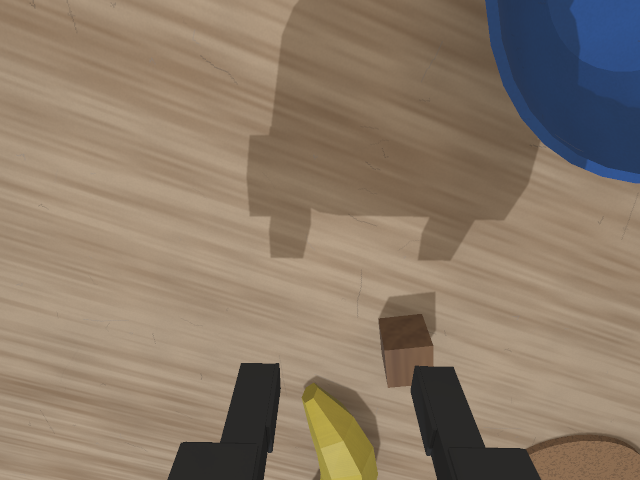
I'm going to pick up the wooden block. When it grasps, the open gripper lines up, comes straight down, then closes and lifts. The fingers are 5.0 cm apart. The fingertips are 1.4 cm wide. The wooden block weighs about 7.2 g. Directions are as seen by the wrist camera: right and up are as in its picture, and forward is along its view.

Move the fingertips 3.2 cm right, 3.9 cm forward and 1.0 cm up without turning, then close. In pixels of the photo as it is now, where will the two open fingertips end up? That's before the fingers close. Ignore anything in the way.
(355, 326) and (459, 327)

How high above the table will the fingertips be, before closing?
0.9 cm

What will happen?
It's held firmly, and lifts cleanly.

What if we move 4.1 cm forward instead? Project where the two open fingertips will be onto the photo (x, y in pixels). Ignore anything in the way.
(289, 345) and (391, 347)

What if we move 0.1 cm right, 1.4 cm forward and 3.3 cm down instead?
(285, 442) and (405, 445)
